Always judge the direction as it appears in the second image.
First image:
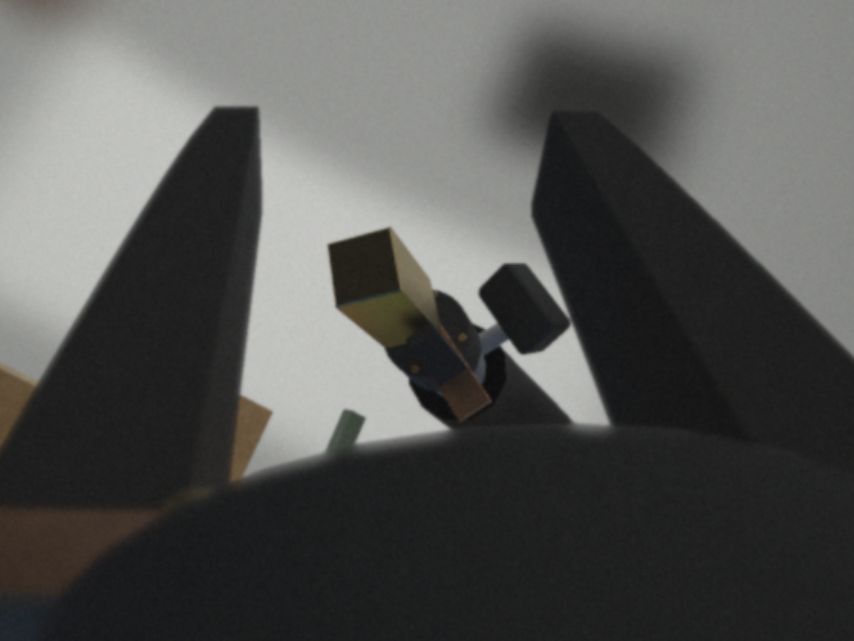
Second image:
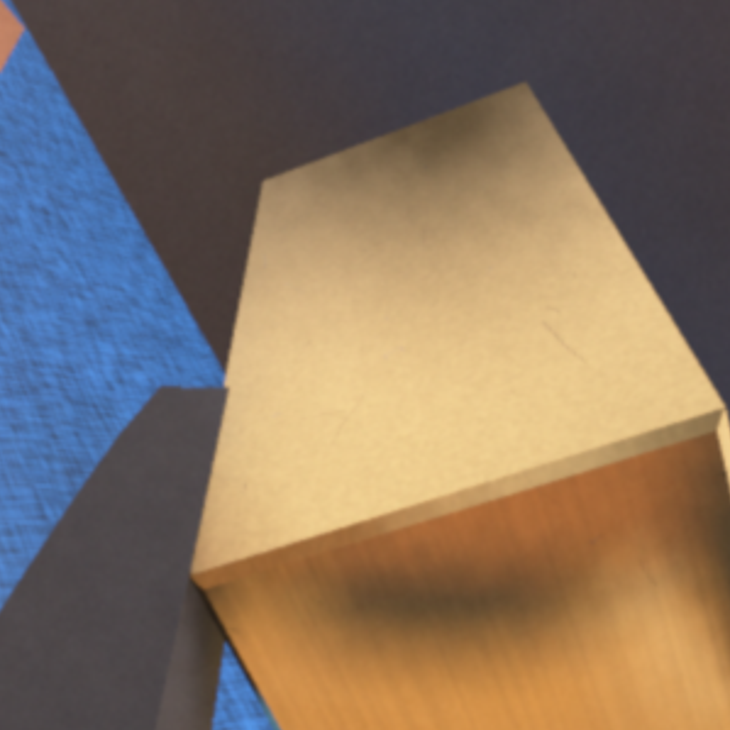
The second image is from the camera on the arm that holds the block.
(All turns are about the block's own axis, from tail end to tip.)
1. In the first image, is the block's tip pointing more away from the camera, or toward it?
toward

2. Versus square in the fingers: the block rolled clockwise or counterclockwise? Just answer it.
counterclockwise

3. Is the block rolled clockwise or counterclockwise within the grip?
counterclockwise
